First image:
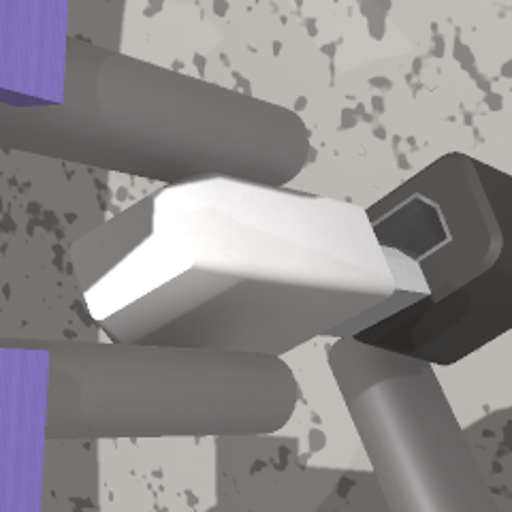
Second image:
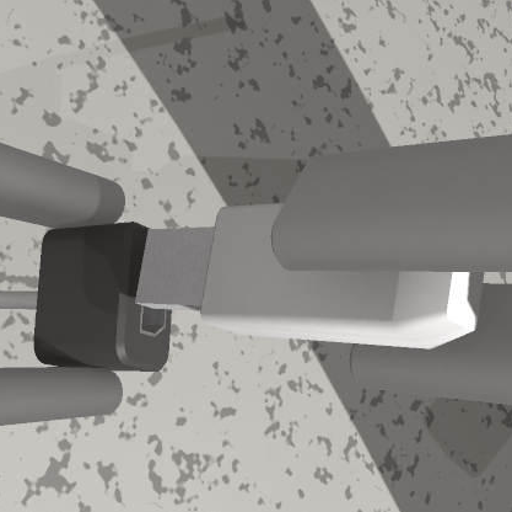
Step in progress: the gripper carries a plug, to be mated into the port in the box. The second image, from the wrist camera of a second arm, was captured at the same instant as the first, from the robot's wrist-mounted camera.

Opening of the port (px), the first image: [398, 239]
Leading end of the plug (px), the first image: [379, 290]
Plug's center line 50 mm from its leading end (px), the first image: [165, 259]
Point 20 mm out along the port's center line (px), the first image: [305, 205]
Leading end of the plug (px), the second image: [154, 271]
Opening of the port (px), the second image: [154, 296]
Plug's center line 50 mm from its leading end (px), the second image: [422, 273]
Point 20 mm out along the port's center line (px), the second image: [254, 293]
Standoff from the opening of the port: 3.9 mm
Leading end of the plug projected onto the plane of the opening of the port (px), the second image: [136, 272]
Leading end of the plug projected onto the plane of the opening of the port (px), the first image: [396, 296]
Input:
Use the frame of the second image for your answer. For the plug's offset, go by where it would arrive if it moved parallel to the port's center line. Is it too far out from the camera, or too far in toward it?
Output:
Too far in toward the camera, 6.2 mm.
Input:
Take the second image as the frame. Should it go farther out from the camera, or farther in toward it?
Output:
Farther out from the camera, 6.2 mm.
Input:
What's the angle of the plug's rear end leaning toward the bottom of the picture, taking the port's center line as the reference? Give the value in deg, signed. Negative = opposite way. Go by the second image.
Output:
3
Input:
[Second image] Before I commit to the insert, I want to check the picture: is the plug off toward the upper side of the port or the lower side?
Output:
It's off toward the upper side in the picture.
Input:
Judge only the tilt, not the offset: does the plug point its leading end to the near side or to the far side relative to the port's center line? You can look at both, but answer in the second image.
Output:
Far side
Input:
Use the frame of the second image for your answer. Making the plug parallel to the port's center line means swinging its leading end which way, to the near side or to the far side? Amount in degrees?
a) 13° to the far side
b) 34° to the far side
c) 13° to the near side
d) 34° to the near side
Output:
c
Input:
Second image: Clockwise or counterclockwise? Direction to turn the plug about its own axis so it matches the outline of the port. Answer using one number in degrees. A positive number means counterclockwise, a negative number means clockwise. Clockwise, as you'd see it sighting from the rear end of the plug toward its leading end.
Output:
3
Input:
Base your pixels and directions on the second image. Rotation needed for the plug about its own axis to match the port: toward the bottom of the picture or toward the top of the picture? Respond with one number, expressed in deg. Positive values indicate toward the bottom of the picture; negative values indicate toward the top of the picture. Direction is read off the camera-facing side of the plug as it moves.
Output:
3
